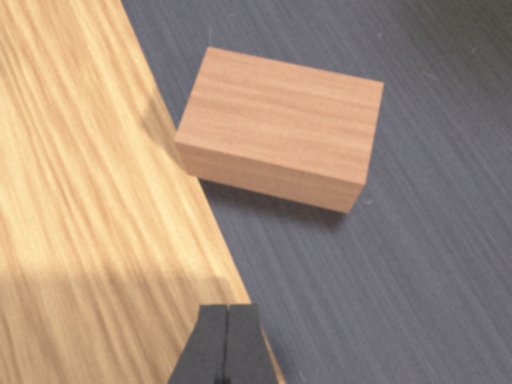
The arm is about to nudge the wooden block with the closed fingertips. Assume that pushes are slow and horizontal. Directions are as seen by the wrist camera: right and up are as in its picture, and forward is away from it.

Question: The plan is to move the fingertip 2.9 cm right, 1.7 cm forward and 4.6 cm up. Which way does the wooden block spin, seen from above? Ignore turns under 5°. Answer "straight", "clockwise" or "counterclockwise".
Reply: counterclockwise
